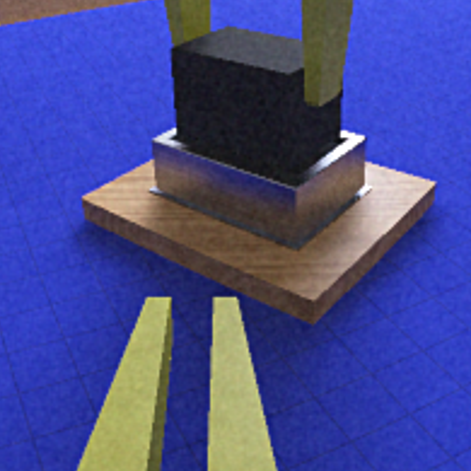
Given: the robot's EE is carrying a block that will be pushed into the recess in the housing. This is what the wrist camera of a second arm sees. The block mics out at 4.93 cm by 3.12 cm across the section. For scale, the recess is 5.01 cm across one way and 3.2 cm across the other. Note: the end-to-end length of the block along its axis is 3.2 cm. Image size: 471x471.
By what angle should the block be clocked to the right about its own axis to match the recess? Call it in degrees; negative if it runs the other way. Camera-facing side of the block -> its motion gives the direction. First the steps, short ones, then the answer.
Across its leading end, its midline runs from (206, 119) to (316, 152)
Matched to the recess, that would run from (206, 119) to (316, 152)
So it's rolled about 0°
So: 0
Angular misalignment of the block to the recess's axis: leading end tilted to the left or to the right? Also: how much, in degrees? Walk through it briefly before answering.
Leading end at (258, 135)
30 mm back along its center line: (255, 53)
If it were straight, that would be at (255, 53)
The difference has a component of 0.0 px to the right
At about 2.99 px/mm, that's 0.0 / 2.99 = 0.0 mm
Its tail end leans asin(0.0 / 30) = 0° that way
So: 0°
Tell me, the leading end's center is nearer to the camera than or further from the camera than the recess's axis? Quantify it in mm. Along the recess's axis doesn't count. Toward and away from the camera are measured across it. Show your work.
Leading end at (258, 135), recess at (258, 138)
Gap along the axis ≈ 1.4 mm
Pushed straight in, it lands at (258, 138)
Its miss has a component of 0.0 px nearer to the camera
Scale that way ≈ 1.23 px/mm
Offset = 0.0 / 1.23 = 0.0 mm
So: 0.0 mm
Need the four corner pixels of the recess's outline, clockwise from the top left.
(175, 137), (231, 108), (343, 139), (291, 175)
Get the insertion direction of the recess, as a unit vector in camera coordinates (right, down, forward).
[0.04, 0.92, 0.40]
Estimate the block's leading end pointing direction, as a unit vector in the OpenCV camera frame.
[0.04, 0.92, 0.40]
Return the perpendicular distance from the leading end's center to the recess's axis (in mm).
0.0 mm
